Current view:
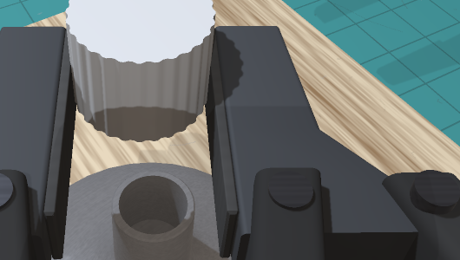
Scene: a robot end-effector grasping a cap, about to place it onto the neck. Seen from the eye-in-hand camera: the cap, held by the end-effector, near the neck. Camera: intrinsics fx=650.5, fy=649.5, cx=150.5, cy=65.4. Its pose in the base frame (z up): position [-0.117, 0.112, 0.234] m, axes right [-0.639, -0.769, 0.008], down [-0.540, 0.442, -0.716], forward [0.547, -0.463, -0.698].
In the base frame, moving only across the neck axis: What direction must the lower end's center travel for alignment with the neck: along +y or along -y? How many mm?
-y, 1.6 mm

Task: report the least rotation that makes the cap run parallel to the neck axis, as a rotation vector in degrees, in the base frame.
[0, 0, 0]

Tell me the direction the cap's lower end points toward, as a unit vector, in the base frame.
[0.00, 0.00, -1.00]

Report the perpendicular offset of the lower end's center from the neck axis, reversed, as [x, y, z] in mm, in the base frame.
[-1.3, -1.6, 0.0]
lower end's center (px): [140, 90]
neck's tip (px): [153, 203]
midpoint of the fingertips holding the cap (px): [140, 51]
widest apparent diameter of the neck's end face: 84 px
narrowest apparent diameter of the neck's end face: 71 px
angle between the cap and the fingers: 90°
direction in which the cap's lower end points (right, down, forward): [-0.01, 0.72, 0.70]
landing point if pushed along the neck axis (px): [141, 203]
